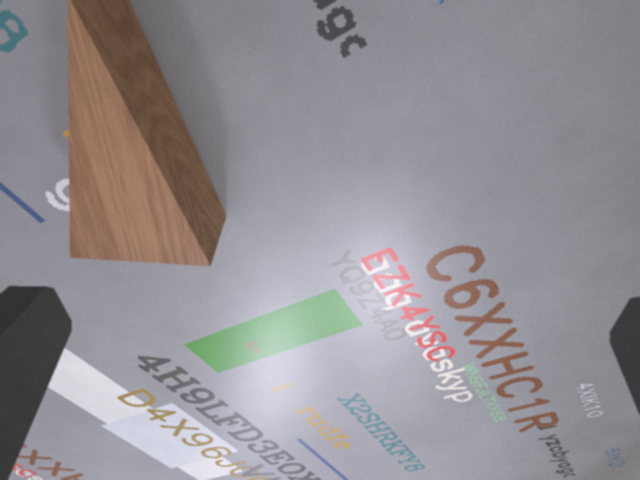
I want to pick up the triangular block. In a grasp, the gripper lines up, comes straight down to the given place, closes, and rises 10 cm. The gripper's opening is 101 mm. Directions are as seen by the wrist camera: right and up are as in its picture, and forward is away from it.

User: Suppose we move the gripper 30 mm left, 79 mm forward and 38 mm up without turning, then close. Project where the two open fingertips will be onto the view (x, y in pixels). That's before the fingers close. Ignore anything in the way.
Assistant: [102, 168] and [386, 170]

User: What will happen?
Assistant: A finger hits the triangular block on the way in.

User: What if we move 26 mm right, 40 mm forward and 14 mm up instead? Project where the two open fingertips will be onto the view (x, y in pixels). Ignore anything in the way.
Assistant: [240, 233] and [618, 238]
